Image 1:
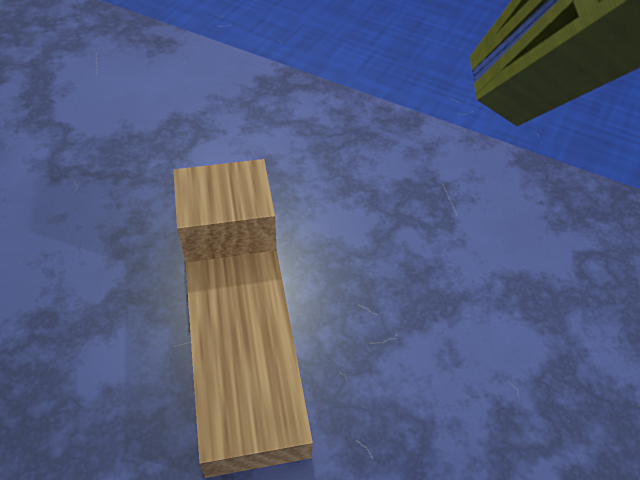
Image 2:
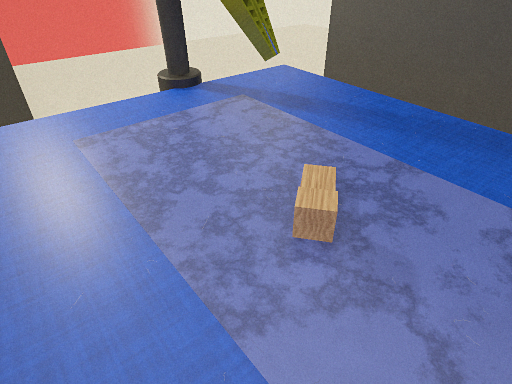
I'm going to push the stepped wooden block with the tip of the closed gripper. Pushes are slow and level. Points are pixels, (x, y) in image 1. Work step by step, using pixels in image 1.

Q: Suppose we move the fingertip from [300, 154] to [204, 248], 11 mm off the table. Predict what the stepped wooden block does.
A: Center of mass: [235, 285]
Looking along the push, its line passes 22 mm right of the center of mass.
Pushing on the right turns it counterclockwise.
Answer: It slides, and turns counterclockwise by about 20° (seen from above).
